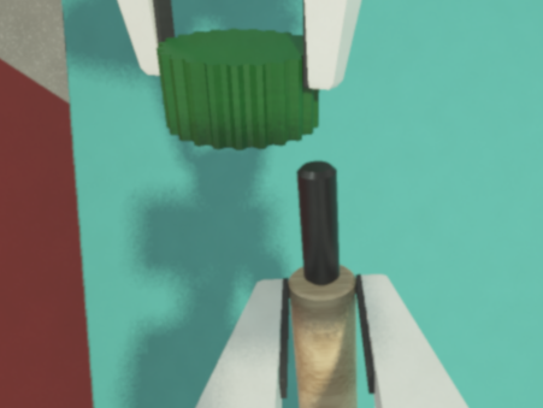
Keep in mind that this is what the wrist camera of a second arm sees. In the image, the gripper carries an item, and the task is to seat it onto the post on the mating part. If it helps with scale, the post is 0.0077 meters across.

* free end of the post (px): (316, 166)
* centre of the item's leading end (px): (244, 121)
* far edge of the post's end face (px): (315, 160)
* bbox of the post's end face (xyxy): [301, 160, 331, 172]
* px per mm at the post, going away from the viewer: 2.1
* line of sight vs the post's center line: 68 deg
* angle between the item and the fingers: 7 deg
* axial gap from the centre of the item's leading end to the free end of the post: 0.12 cm
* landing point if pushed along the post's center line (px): (244, 126)
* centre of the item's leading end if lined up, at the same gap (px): (316, 160)
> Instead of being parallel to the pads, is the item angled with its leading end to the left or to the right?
left
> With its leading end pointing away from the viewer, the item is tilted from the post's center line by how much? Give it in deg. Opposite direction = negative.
+2
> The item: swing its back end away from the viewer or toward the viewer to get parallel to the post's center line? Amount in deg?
away, 2 deg
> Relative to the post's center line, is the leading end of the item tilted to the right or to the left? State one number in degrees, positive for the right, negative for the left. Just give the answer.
-3
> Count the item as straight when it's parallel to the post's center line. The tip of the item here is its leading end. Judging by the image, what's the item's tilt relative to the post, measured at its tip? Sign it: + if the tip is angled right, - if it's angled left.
-3°
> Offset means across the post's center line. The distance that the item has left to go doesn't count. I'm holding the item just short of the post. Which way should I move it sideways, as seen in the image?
Right.
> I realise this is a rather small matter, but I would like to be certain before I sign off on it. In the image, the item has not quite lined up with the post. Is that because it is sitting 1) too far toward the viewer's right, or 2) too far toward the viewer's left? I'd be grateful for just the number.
2
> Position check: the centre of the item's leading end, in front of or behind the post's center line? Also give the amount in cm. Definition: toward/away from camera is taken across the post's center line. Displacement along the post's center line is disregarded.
behind, 2.59 cm
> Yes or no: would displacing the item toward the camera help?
Yes
